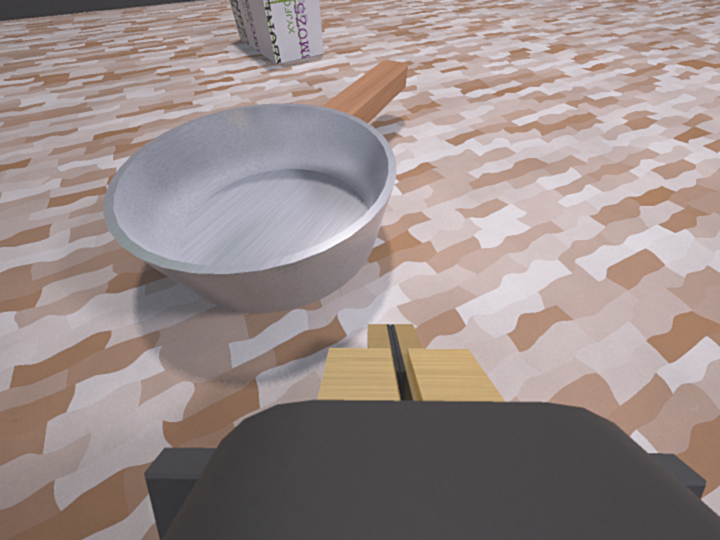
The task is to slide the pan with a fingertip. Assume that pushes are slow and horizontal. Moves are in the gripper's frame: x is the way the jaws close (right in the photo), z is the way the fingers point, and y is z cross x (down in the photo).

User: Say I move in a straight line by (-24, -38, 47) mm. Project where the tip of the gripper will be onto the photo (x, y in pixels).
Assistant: (334, 229)

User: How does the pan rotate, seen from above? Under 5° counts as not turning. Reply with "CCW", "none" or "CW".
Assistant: CCW
